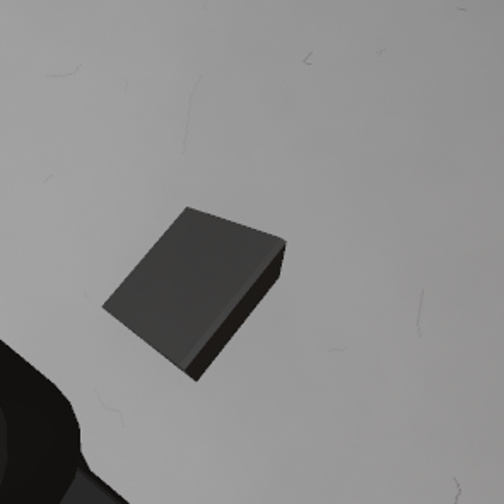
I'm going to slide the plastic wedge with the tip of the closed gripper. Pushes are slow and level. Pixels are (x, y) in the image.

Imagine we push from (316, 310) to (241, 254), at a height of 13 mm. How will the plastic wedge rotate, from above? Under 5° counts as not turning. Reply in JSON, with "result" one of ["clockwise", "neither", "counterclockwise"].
{"result": "counterclockwise"}
